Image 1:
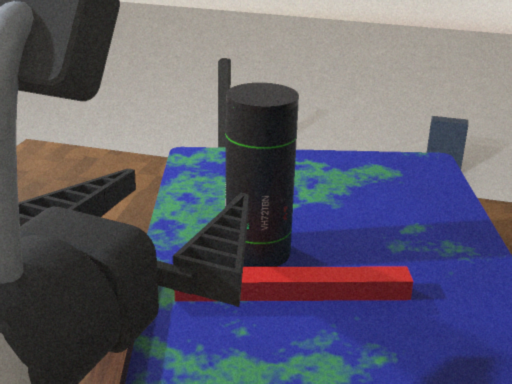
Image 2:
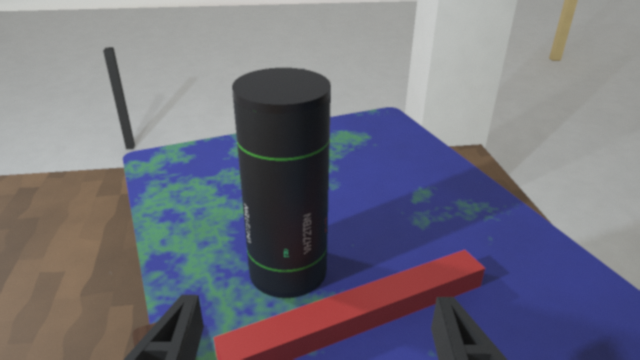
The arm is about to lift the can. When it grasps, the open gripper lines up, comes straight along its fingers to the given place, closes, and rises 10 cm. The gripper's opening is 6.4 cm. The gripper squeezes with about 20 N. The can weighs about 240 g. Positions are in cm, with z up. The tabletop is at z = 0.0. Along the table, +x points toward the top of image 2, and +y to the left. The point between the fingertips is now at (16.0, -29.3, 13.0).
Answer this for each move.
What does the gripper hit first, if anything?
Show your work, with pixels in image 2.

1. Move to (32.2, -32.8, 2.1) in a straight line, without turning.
Path of the gripper's tip: (317, 311) to (369, 240)
Height above the table: 13.0 cm to 2.1 cm
After 16.2 cm, a finger hits the can at (304, 253).
Answer: The can
